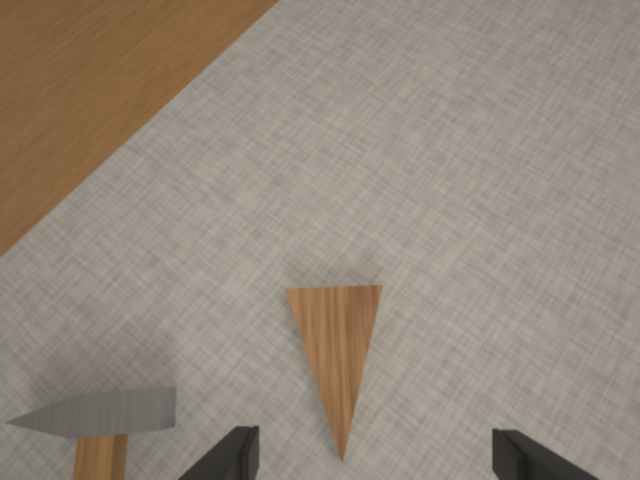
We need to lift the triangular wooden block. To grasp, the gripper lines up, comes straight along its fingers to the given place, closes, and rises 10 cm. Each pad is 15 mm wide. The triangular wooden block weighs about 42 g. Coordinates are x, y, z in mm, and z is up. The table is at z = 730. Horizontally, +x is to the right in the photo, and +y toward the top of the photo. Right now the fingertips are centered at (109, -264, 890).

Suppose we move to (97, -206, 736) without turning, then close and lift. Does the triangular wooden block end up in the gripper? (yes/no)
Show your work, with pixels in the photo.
Open fingertips: (281, 336) and (389, 337)
Their height above the table: 6 mm
Way in: clear.
The fingers overlap it by 12 mm from their tips.
Width at the pads: 57 mm
Once gripped, the pads press on it about 15° from head-on.
Weight: about 42 g
Center of mass: (336, 341)
The pads can hold that.
Answer: yes
